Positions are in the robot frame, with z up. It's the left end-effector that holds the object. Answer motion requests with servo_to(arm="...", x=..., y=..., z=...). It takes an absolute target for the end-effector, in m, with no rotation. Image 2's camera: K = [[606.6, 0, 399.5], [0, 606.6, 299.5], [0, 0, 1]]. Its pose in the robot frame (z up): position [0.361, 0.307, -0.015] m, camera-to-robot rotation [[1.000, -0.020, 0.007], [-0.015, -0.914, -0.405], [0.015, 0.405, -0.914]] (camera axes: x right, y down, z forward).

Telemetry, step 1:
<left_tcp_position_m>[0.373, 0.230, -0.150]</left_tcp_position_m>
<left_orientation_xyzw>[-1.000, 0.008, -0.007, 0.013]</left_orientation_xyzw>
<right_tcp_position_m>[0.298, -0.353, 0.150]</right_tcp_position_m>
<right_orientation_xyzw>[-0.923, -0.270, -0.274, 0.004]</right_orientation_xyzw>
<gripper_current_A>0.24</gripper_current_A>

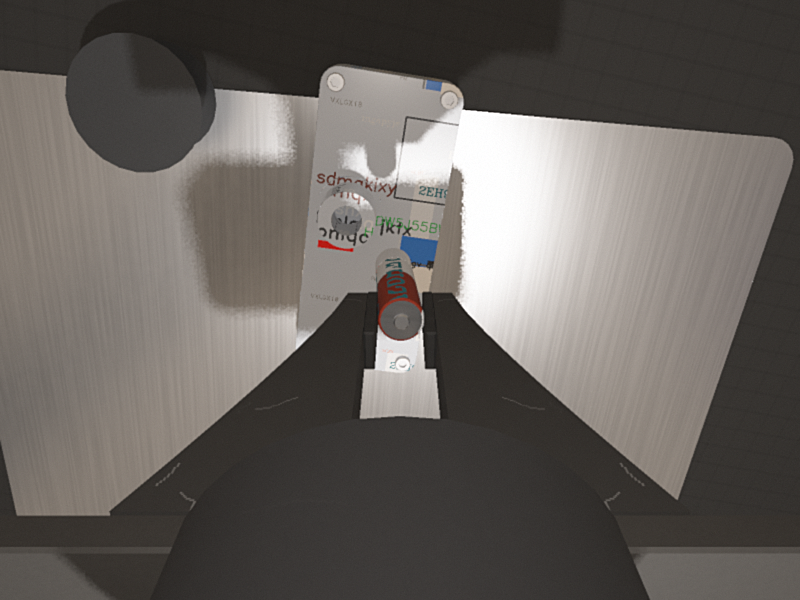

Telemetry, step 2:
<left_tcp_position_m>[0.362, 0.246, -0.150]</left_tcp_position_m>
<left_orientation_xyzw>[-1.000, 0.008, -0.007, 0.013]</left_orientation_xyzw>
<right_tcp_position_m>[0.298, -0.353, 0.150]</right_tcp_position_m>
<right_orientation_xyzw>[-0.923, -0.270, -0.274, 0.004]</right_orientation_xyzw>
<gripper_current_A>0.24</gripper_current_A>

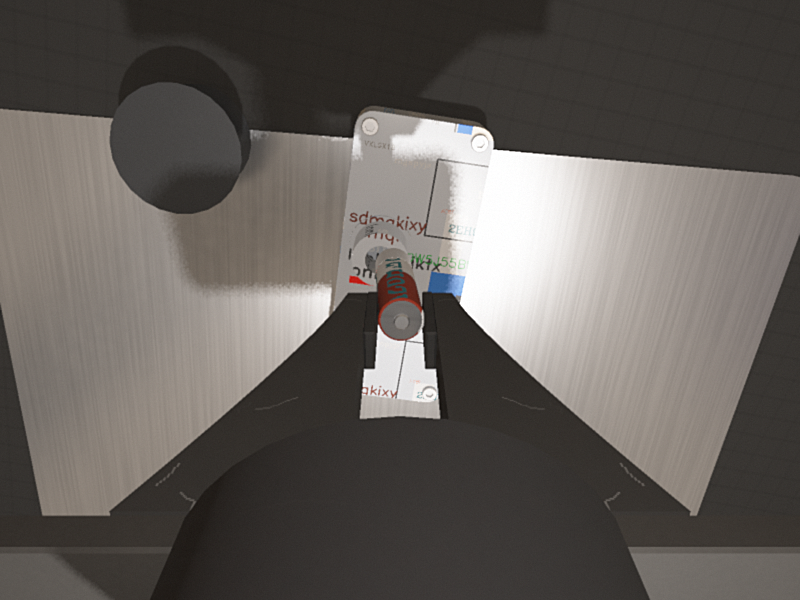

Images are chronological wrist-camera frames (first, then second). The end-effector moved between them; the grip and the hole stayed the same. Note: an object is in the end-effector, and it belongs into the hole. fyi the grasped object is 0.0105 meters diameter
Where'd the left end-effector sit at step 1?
[0.373, 0.230, -0.150]

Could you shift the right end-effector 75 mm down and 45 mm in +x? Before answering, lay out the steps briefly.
Now at [0.298, -0.353, 0.150]
Move by [0.045, 0.000, -0.075]
x: 0.298 + 0.045 = 0.343
y: -0.353 + 0.000 = -0.353
z: 0.150 - 0.075 = 0.075
=> servo_to(arm="right", x=0.343, y=-0.353, z=0.075)
